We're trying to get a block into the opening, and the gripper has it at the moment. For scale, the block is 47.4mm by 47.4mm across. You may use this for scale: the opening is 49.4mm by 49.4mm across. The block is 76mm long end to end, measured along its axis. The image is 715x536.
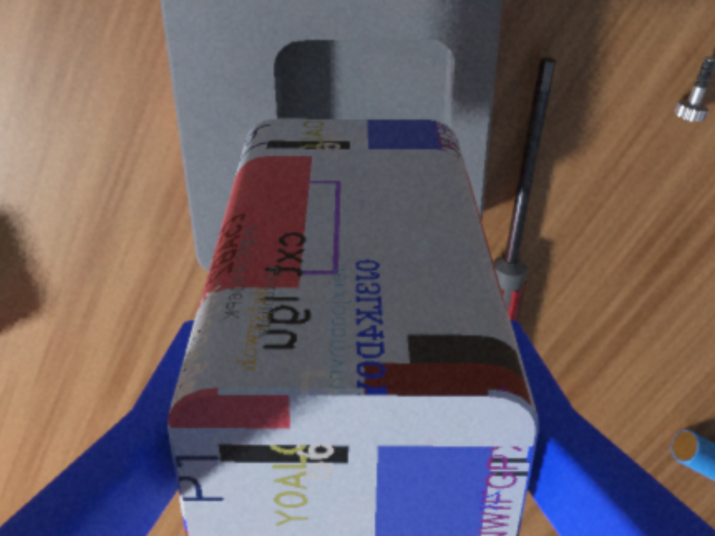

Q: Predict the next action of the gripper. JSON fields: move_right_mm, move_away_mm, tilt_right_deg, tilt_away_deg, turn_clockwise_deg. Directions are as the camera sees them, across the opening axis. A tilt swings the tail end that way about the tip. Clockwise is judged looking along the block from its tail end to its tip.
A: {"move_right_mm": 4.1, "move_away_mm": -2.4, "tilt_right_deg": 1, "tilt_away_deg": 0, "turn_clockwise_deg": -1}
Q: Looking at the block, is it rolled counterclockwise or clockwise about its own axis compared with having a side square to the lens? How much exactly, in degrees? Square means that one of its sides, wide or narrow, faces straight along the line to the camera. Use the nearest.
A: 0°
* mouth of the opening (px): (364, 122)
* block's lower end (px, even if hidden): (351, 209)
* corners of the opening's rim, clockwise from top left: (271, 40), (456, 38), (446, 195), (282, 197)
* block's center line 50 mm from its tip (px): (351, 370)
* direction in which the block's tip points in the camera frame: [0.01, -0.47, 0.88]
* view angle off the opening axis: 26°
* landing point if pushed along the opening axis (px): (350, 130)
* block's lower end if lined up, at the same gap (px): (368, 199)
